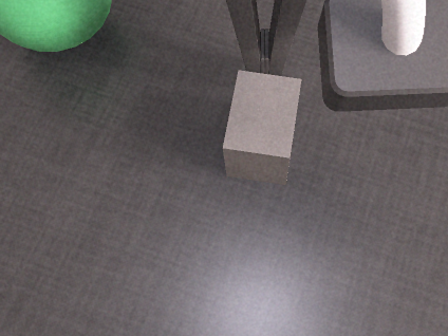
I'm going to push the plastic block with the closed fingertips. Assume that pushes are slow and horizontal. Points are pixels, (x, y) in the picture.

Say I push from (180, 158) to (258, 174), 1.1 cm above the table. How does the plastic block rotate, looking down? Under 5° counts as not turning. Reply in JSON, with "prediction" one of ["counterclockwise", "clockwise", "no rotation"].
{"prediction": "counterclockwise"}
